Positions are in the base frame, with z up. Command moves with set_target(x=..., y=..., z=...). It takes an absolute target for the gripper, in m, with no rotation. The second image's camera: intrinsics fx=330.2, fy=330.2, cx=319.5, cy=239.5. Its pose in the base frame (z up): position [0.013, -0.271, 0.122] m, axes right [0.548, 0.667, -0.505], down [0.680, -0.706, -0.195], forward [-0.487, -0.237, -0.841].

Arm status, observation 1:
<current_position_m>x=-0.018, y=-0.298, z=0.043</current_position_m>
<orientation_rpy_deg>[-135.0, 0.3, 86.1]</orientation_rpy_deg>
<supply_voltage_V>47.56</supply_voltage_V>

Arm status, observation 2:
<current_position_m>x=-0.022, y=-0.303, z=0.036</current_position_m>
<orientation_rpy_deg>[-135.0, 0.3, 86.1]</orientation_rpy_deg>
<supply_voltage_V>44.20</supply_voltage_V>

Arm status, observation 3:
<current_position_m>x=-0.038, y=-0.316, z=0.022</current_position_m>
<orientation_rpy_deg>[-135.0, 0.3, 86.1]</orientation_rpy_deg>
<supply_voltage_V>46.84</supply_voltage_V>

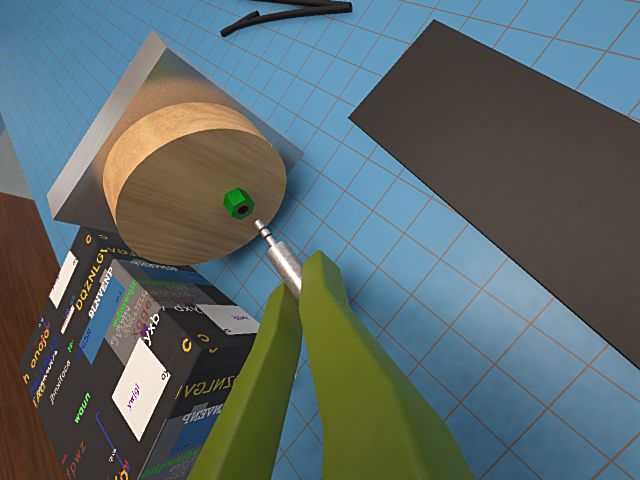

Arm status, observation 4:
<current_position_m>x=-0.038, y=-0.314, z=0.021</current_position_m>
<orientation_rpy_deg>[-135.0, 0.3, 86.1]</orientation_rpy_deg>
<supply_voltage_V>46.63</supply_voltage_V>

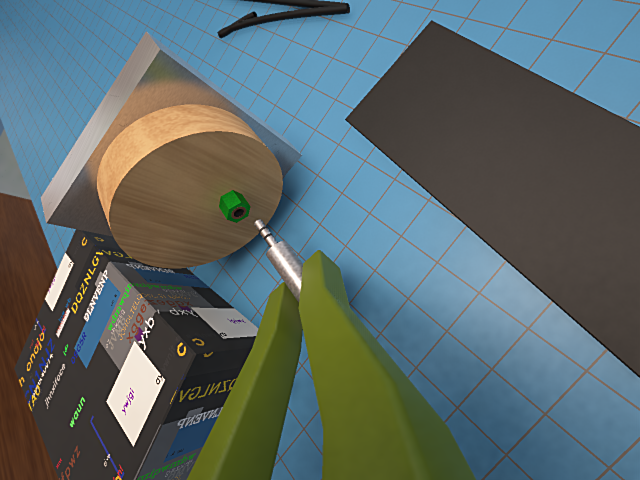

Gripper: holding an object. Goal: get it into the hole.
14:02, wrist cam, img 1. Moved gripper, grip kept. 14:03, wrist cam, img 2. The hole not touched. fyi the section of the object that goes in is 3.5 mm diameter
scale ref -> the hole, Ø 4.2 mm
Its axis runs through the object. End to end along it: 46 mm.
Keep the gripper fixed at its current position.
set_target(x=-0.038, y=-0.314, z=0.021)

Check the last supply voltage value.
46.63 V
